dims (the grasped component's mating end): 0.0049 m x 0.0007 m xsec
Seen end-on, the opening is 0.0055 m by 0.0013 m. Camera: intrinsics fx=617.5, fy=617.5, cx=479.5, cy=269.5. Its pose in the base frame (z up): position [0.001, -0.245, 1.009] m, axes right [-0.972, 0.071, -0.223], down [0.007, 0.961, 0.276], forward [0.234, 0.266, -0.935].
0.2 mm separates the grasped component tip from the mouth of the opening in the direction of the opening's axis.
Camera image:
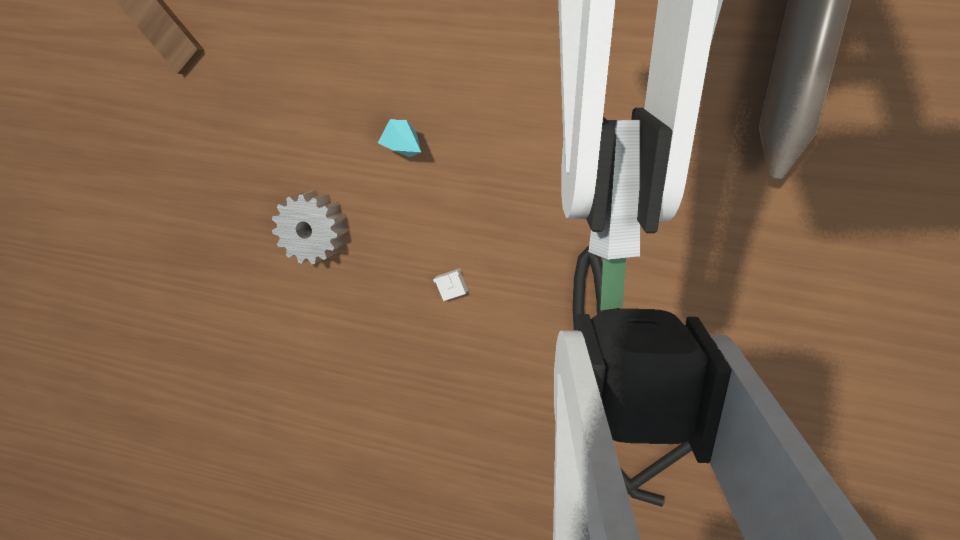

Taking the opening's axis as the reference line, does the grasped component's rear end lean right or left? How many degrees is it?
3° left

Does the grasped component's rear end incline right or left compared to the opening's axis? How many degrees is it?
3° left

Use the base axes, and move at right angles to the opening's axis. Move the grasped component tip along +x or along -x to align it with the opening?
-x

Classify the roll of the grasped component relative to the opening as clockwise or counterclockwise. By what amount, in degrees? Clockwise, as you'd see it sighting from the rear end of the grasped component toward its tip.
22° counterclockwise

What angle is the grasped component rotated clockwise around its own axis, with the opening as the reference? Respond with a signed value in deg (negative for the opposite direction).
-22

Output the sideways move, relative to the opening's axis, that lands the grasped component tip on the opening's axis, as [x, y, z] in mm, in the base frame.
[-5.6, 0.9, 3.6]

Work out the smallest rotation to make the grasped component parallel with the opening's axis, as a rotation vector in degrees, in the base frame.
[-6, 0, -3]

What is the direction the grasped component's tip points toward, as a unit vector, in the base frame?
[0.07, 1.00, 0.03]

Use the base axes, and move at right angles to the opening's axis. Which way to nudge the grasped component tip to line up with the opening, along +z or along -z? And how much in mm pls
4 mm +z

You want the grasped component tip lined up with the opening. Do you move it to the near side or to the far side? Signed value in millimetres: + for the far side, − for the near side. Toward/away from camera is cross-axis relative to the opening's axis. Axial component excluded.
-3

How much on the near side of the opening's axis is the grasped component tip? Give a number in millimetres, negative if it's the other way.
-3

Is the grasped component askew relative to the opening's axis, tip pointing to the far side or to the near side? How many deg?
6° to the near side

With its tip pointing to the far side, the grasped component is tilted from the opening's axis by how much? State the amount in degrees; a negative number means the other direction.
-6

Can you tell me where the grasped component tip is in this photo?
[610, 308]

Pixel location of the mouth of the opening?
[642, 321]

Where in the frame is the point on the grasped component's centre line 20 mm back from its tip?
[616, 200]

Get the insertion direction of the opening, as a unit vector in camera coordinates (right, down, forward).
[-0.02, 0.93, 0.36]

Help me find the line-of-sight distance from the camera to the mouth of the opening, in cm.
11.4 cm

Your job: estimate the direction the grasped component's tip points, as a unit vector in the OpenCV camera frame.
[0.00, 0.97, 0.25]

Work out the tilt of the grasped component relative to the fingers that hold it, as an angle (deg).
10

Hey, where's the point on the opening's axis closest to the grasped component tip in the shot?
[642, 320]

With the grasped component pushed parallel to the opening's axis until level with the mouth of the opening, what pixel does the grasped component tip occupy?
[610, 309]
